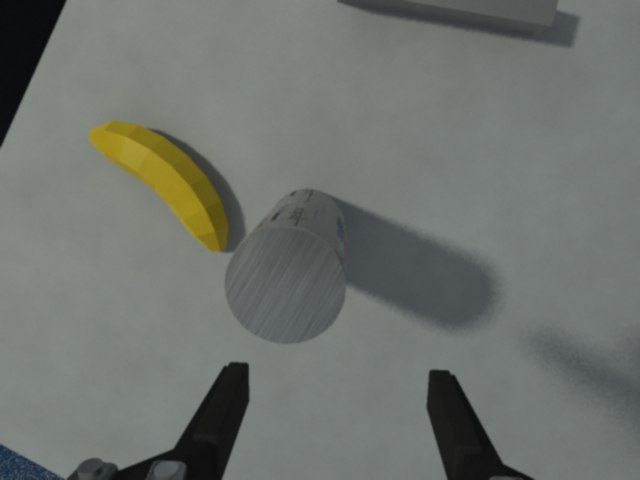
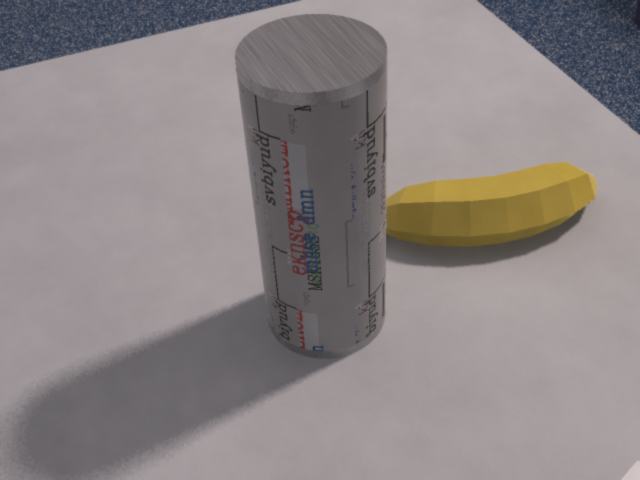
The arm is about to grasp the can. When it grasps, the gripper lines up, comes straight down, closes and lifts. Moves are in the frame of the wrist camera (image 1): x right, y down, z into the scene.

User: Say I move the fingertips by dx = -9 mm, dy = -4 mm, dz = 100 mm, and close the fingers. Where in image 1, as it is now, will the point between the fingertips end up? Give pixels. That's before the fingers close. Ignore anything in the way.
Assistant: [312, 317]

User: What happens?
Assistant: A finger hits the can on the way in.
